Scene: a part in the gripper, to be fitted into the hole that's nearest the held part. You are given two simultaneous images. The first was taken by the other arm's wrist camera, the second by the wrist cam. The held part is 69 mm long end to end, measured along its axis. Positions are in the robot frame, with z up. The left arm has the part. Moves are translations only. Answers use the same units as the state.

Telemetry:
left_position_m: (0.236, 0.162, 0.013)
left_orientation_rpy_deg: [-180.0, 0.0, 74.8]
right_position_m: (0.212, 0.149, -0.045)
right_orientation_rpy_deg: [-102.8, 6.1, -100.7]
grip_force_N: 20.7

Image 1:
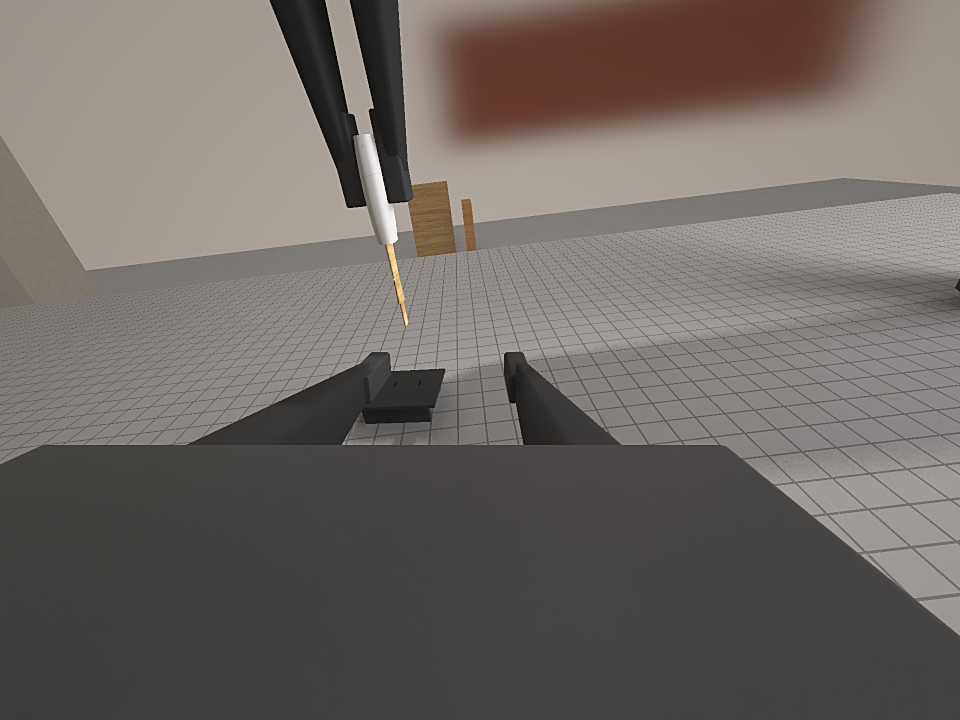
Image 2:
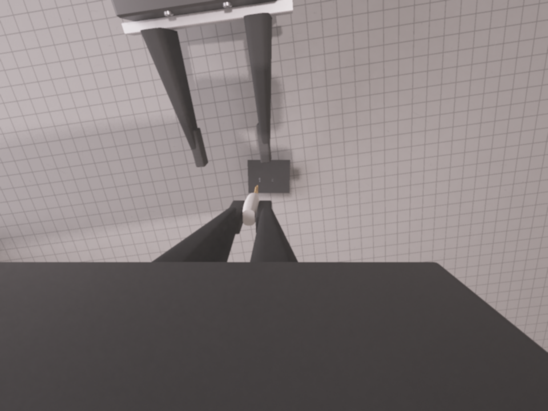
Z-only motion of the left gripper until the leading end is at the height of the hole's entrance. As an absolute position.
(0.236, 0.162, -0.017)

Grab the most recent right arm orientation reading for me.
[-102.8, 6.1, -100.7]

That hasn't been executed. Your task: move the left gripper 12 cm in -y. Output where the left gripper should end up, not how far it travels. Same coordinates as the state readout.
(0.236, 0.042, 0.013)
